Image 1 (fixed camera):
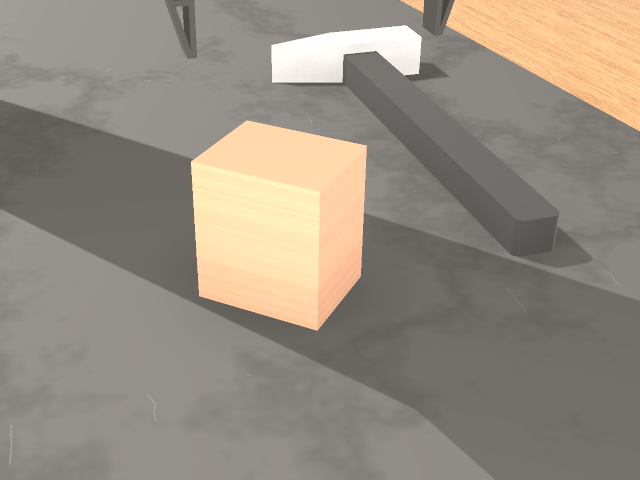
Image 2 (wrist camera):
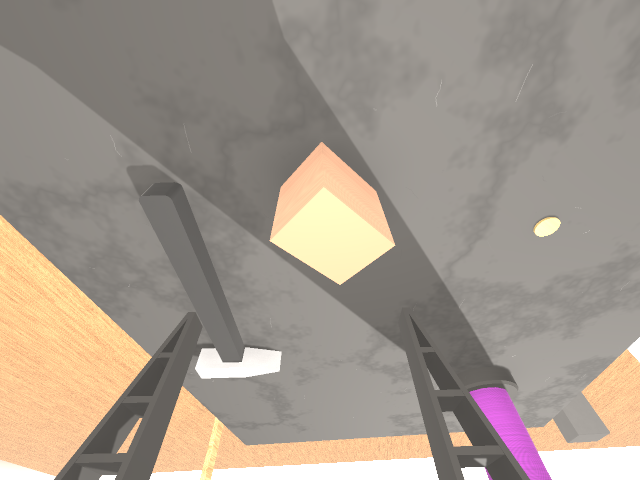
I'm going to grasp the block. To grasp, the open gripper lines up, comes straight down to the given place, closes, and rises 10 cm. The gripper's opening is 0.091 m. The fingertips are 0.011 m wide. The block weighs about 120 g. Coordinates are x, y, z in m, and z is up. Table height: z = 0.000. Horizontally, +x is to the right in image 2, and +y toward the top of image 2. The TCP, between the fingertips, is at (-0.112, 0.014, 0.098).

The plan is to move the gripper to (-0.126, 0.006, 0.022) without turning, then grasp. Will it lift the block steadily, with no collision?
No.

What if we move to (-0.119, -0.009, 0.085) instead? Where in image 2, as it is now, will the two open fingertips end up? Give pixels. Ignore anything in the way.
(205, 325) and (373, 322)

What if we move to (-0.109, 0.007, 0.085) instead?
(217, 306) and (397, 302)

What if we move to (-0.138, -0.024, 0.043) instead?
(203, 284) and (333, 281)

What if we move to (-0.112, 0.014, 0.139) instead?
(158, 423) and (429, 418)

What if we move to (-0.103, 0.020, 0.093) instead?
(218, 303) and (418, 298)

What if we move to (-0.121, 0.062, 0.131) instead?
(66, 320) and (432, 312)

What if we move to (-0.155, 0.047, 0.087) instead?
(79, 249) and (302, 245)

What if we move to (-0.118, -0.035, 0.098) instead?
(214, 371) and (374, 368)
